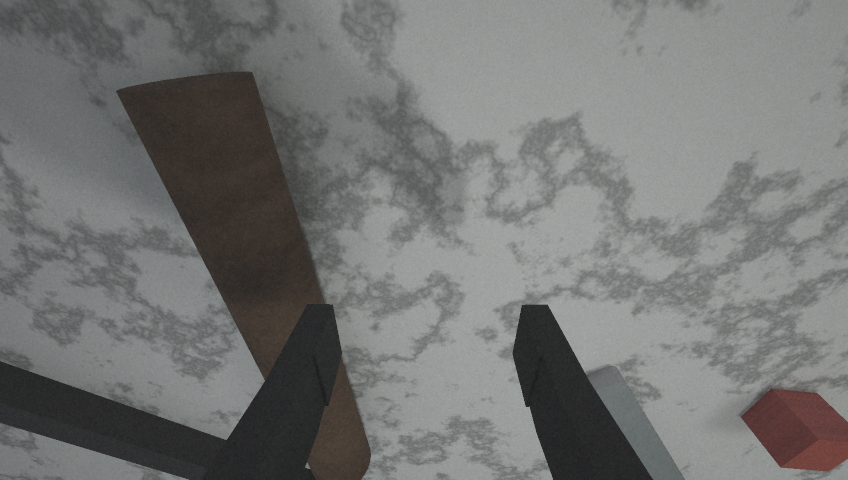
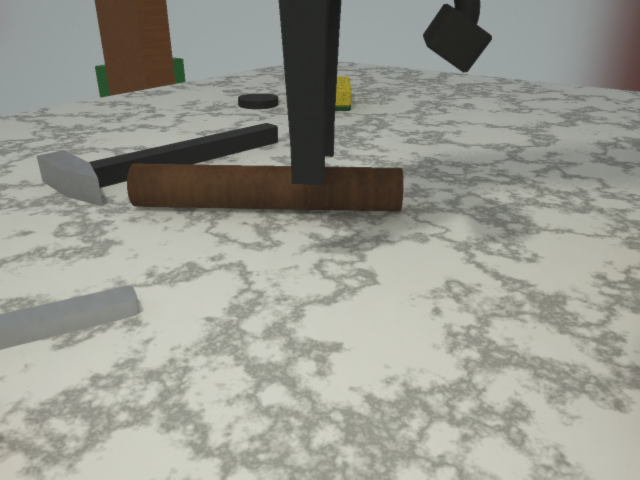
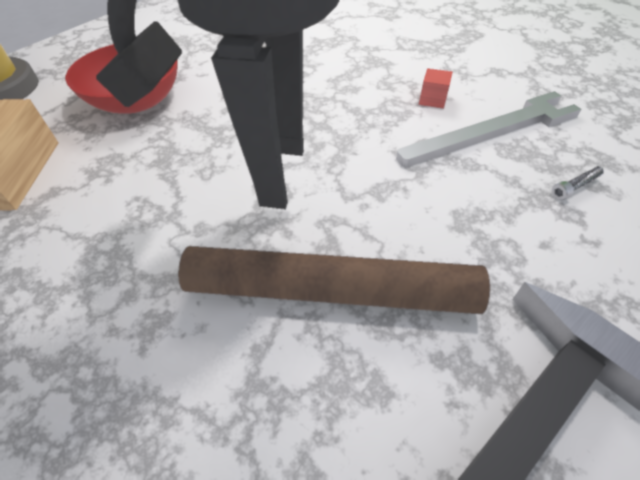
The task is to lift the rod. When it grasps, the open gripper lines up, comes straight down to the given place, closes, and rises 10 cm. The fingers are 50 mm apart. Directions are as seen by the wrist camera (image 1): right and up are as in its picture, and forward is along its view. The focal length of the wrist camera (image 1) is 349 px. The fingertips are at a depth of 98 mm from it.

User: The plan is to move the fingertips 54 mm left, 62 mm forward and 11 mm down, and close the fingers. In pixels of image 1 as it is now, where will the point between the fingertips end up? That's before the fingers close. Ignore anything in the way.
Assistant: [307, 319]

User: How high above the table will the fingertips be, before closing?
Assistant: 8 mm

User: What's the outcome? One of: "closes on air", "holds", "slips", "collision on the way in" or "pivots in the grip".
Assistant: holds

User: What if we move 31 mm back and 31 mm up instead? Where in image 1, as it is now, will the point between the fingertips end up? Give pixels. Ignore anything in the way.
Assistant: [428, 209]

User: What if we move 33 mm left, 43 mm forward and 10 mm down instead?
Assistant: [344, 328]

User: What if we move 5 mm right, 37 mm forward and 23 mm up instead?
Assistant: [439, 245]

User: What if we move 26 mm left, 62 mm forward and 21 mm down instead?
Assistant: [369, 340]
